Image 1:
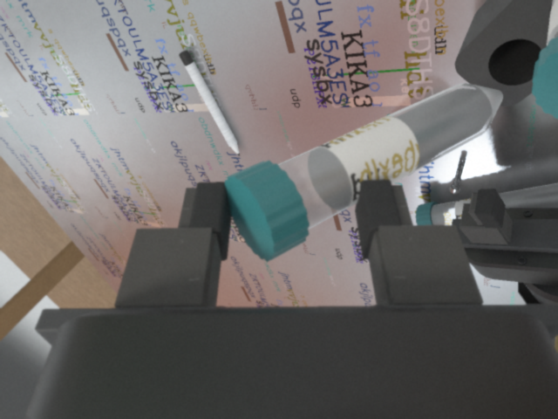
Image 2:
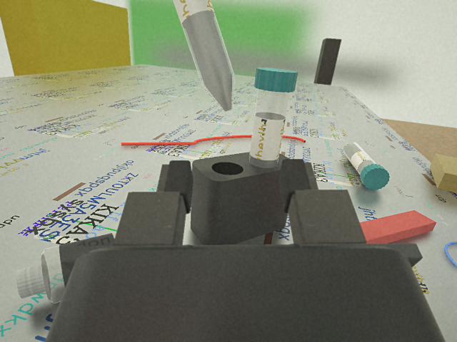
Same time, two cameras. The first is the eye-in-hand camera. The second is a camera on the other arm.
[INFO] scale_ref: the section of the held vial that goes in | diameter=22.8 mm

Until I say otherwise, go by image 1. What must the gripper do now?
Tilt the held vial's rear end 28° right and 7° farther from the camera, pivoting on its tip. Move the held vial 4.3 mm right and 3.8 mm farther from the camera. Then guide it straight in.
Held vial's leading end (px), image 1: [496, 96]
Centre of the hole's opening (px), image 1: [515, 63]
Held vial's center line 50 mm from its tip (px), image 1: [415, 136]
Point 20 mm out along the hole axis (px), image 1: [510, 82]
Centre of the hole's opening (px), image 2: [227, 168]
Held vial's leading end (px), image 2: [228, 111]
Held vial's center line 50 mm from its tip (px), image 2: [204, 37]
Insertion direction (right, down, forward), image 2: [-0.08, 0.89, 0.44]
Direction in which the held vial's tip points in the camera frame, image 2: [0.32, 0.93, 0.16]
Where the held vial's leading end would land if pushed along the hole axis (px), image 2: [224, 165]
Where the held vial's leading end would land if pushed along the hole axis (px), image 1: [507, 55]
